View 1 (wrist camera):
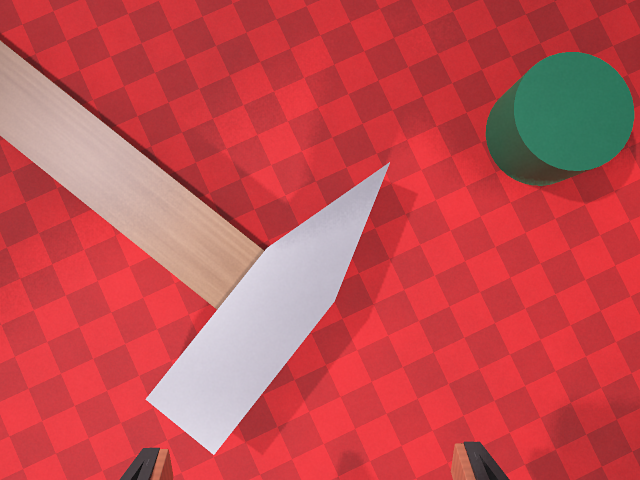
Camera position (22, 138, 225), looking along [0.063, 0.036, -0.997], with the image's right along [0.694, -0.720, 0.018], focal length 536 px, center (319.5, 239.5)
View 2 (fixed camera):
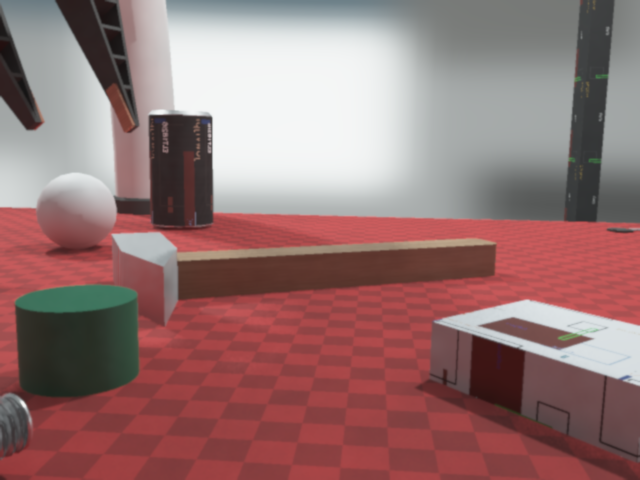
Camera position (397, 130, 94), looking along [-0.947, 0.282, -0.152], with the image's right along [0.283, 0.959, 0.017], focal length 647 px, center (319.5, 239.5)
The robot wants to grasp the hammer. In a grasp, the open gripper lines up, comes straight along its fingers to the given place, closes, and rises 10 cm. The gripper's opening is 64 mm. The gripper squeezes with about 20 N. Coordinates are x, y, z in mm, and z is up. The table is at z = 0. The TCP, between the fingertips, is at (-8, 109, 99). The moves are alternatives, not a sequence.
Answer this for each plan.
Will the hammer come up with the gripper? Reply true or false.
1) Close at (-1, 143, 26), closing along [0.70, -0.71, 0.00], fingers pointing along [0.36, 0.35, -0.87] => false
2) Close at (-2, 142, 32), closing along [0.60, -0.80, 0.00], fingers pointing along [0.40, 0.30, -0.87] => false
